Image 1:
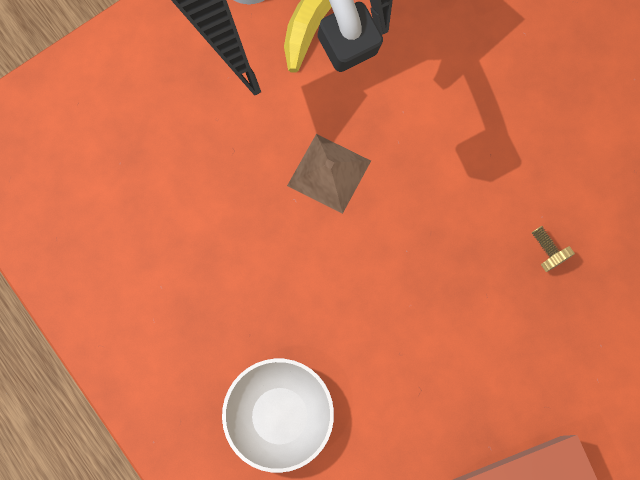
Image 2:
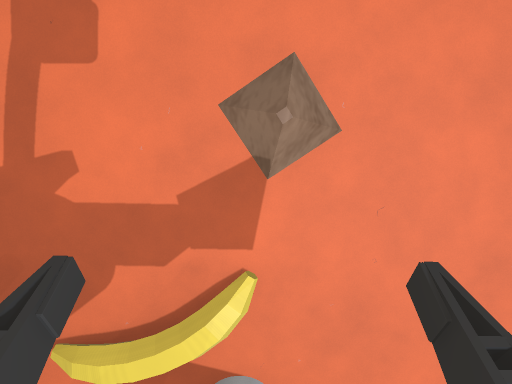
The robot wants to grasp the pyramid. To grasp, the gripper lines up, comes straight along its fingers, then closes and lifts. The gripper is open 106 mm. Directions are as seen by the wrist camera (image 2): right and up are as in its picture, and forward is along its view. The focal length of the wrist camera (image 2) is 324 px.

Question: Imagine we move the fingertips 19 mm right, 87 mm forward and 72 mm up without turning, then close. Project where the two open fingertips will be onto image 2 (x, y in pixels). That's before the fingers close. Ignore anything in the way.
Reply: (193, 110) and (372, 115)

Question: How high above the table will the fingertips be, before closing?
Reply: 12 mm

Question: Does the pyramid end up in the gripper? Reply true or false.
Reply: false

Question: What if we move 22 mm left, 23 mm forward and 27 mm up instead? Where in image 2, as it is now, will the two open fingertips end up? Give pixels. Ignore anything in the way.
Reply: (57, 185) and (328, 191)

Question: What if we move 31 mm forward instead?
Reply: (120, 250) and (376, 255)
